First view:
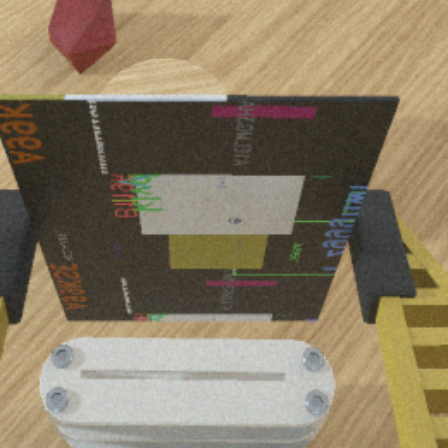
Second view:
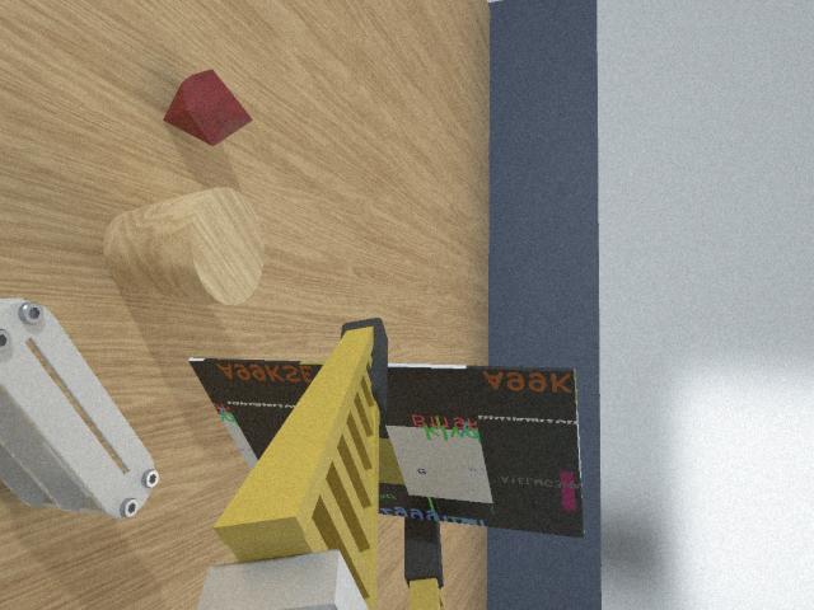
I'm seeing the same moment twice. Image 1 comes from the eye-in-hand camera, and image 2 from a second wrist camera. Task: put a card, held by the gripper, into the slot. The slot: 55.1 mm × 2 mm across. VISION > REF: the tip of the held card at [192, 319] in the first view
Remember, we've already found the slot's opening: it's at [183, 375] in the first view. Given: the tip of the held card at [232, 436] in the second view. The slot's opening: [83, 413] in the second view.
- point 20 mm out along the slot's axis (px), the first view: [182, 352]
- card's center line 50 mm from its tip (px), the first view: [193, 217]
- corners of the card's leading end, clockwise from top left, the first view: [74, 317], [310, 317], [311, 321], [74, 321]
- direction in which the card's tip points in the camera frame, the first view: [-0.02, 0.62, 0.78]
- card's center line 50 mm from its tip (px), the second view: [416, 451]
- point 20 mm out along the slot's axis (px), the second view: [138, 417]
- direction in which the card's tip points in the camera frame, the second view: [-0.94, 0.01, 0.33]
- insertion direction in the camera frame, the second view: [-0.94, 0.01, 0.33]
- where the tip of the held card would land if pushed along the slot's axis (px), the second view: [82, 424]
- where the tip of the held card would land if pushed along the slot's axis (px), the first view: [192, 383]
